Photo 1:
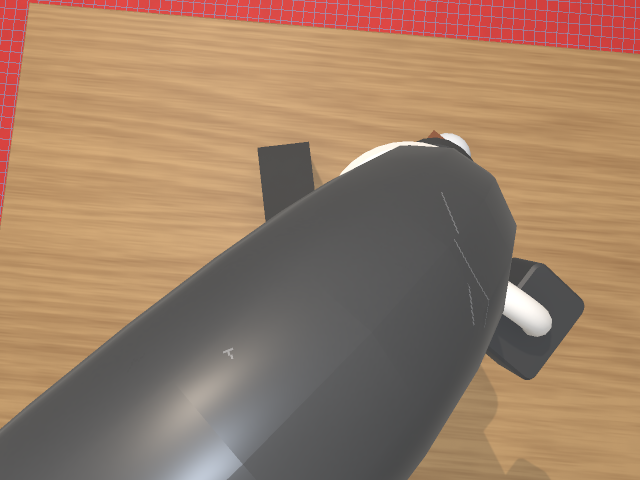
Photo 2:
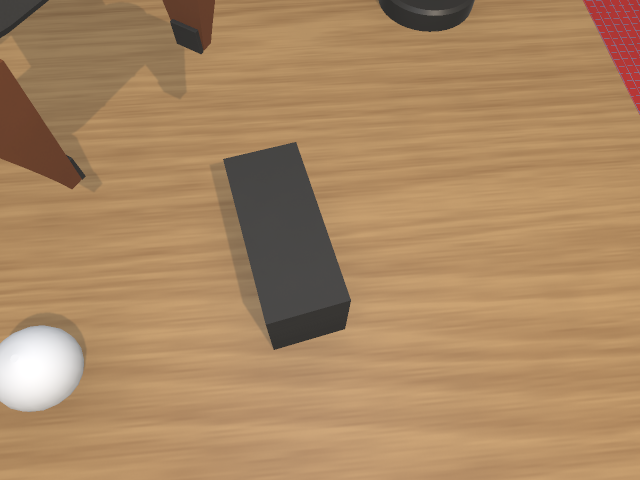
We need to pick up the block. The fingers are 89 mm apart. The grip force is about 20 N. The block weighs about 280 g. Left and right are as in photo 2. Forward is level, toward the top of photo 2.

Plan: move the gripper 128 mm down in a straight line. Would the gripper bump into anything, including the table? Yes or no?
Yes
